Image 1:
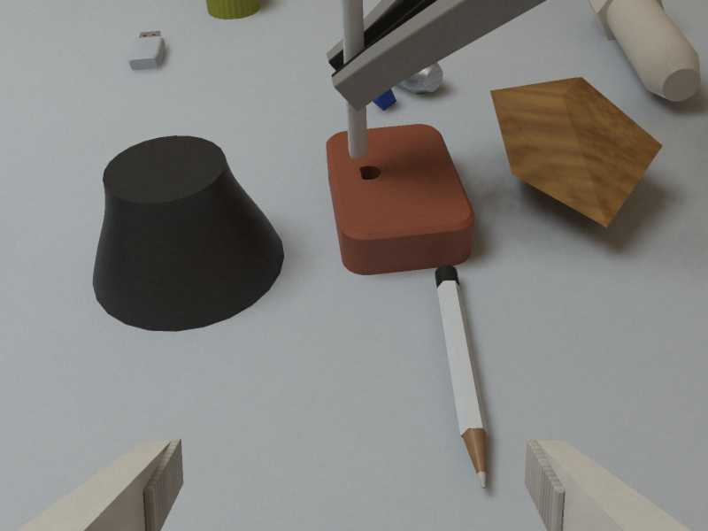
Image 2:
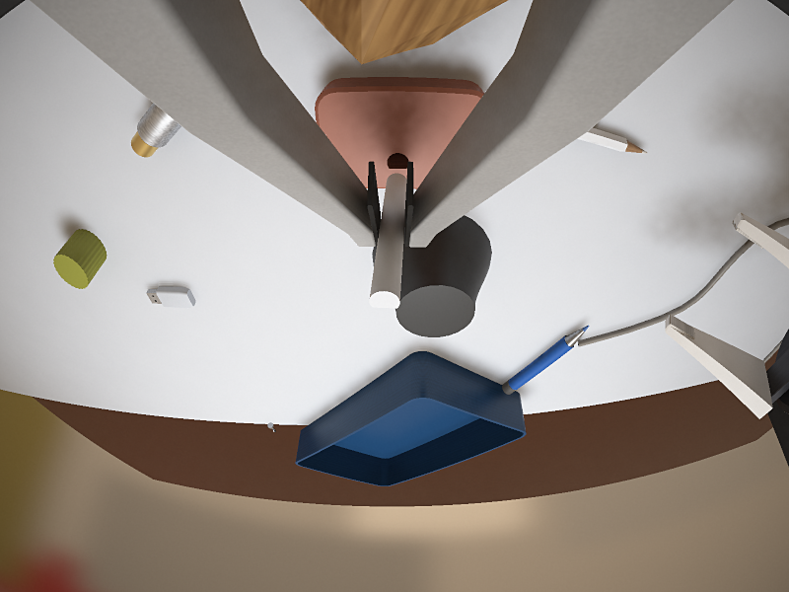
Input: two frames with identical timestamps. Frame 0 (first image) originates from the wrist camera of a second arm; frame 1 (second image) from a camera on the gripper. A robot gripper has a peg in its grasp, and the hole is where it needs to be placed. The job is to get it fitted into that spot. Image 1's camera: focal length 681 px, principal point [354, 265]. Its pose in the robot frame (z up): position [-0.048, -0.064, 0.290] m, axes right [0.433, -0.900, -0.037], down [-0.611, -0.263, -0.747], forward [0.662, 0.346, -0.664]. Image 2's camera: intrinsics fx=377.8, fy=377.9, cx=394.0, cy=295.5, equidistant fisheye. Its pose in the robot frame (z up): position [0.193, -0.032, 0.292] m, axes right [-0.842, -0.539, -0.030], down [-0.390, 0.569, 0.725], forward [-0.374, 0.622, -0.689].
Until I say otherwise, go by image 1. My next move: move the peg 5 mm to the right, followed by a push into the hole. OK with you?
Yes. It's already straight, so go ahead.

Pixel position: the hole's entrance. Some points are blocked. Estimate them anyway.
[368, 172]

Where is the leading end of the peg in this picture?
[356, 152]

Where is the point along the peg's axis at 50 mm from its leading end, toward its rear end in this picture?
[350, 23]

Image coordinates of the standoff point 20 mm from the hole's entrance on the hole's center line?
[367, 128]

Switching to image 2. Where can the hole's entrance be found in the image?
[397, 162]

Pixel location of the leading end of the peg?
[396, 182]

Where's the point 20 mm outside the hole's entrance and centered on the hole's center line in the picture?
[396, 184]

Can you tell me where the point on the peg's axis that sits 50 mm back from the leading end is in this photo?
[389, 257]

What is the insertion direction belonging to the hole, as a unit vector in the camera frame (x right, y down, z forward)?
[0.03, -0.72, 0.69]

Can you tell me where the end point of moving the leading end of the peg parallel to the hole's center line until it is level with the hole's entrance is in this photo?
[397, 171]

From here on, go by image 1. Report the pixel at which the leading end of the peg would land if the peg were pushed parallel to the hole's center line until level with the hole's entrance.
[356, 173]
